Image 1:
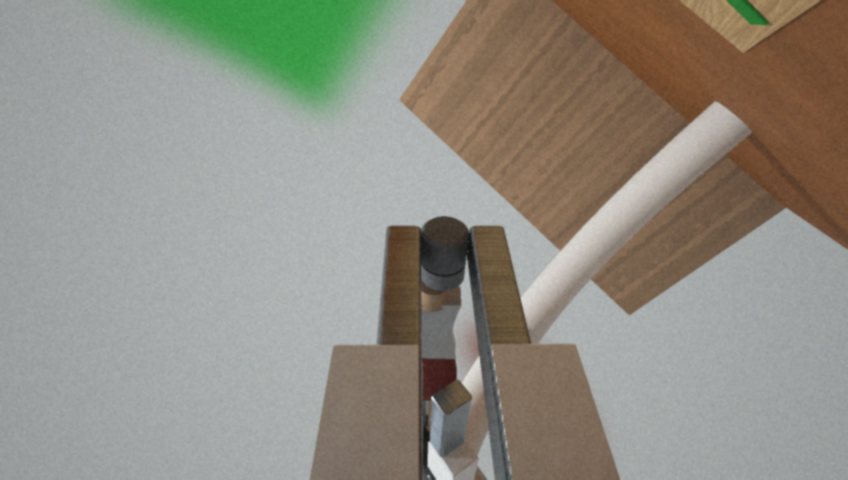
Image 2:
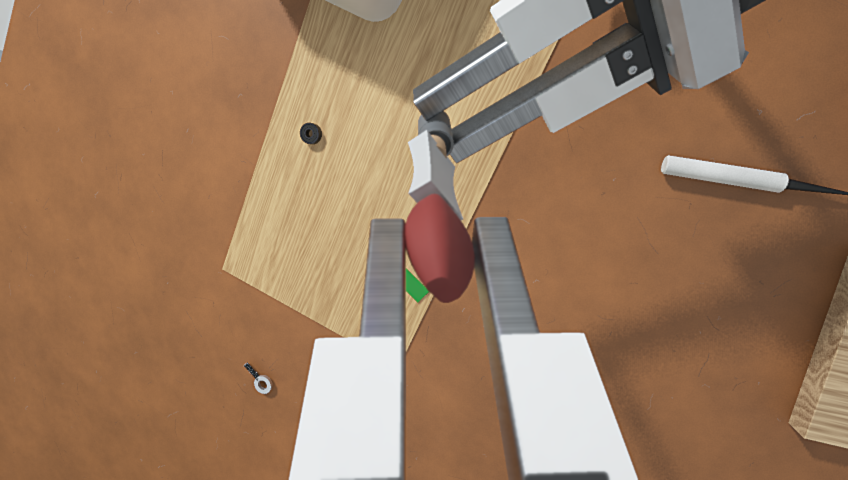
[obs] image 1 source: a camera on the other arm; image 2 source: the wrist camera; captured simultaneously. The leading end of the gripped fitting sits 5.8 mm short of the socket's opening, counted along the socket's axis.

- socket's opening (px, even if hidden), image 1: [442, 275]
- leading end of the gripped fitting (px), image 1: [433, 283]
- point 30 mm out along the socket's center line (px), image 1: [439, 321]
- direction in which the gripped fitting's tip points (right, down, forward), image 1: [0.01, -0.74, -0.67]
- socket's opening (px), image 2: [436, 145]
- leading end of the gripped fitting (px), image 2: [431, 146]
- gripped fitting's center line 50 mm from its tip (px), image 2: [437, 212]
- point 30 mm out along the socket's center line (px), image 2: [439, 180]
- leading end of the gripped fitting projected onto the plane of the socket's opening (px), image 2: [431, 140]
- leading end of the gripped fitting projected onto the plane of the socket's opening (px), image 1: [433, 273]
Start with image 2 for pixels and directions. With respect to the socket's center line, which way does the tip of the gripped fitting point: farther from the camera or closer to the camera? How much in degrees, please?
0°
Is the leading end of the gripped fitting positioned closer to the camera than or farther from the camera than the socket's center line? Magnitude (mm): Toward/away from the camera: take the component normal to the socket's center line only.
closer, 2.9 mm
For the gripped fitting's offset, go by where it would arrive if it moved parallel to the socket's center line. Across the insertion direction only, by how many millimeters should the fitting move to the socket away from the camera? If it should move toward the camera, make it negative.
+2.9 mm
